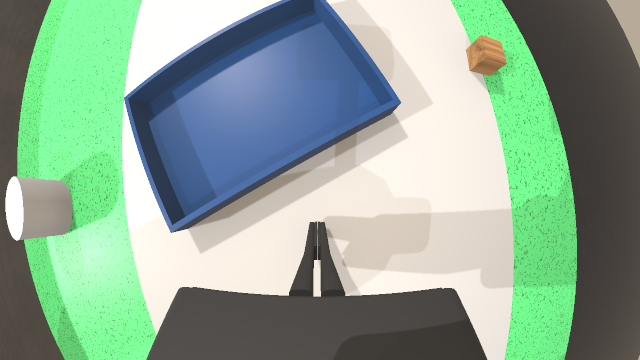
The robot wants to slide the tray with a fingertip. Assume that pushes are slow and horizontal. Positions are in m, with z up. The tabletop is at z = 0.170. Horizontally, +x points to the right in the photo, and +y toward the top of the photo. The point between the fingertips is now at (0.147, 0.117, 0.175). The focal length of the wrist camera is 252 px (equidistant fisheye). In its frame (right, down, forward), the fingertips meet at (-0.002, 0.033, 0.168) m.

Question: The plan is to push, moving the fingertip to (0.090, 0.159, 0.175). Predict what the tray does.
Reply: It slides, and turns clockwise by about 15° (seen from above).

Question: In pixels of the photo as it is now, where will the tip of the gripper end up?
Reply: (236, 167)

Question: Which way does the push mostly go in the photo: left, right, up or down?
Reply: left

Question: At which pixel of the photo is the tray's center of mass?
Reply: (247, 101)

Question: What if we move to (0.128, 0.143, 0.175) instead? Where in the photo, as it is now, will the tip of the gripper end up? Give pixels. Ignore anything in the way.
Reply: (288, 190)
